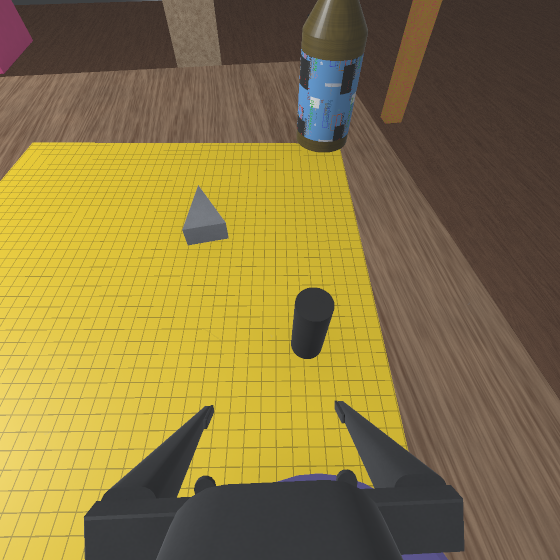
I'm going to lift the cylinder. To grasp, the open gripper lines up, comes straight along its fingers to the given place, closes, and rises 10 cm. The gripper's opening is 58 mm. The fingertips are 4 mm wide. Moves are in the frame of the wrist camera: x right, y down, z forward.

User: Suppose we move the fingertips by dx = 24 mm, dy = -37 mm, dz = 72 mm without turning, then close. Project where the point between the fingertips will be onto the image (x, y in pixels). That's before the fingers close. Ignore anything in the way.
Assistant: (309, 313)

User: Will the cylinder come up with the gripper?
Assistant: Yes.
